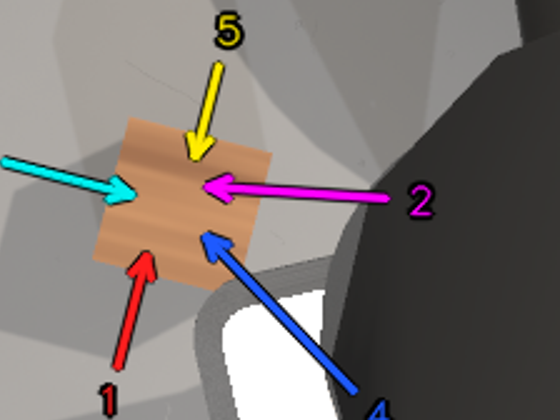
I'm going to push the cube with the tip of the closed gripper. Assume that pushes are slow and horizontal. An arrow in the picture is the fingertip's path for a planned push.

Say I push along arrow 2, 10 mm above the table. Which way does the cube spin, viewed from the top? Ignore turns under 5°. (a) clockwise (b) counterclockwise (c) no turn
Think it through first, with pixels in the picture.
The push goes from (386, 198) to (208, 186).
In the picture, it goes mostly left.
The center of mass is at (185, 209).
The push's line passes above the center of mass.
Pushing left, above the center of mass, turns it counterclockwise.
Answer: b
